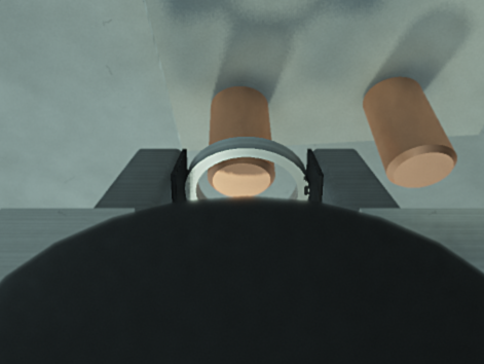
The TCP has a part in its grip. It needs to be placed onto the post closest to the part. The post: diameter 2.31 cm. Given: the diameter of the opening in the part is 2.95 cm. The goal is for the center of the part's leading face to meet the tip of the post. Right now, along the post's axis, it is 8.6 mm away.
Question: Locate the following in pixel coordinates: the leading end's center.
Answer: [247, 181]
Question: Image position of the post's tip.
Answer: [241, 181]
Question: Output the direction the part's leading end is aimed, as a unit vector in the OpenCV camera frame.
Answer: [0.02, -0.61, 0.79]
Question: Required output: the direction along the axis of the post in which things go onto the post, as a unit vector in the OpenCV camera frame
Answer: [-0.03, -0.71, 0.70]
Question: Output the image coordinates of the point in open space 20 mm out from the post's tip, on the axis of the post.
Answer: [243, 236]
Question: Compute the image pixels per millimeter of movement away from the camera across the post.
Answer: 1.7
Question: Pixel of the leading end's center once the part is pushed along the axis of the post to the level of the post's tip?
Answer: [246, 158]
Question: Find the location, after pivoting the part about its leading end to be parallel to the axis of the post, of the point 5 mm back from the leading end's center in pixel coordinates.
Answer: [247, 195]
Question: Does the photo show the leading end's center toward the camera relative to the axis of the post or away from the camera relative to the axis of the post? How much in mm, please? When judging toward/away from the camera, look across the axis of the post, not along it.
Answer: 12 mm toward
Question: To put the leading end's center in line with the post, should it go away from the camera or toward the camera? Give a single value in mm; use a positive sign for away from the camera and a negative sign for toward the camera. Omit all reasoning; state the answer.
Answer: 12
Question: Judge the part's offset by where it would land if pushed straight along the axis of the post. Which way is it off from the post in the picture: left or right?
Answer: Right
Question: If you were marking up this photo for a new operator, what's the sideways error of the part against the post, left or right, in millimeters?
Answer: Right, 2 mm
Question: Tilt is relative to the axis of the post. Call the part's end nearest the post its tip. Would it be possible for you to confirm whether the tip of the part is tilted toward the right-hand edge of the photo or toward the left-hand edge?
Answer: It is tilted toward the right-hand edge.
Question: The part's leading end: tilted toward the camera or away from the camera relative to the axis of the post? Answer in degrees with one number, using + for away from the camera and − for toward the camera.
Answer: 7
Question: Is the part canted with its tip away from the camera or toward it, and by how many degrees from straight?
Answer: Tip away from the camera, 7°
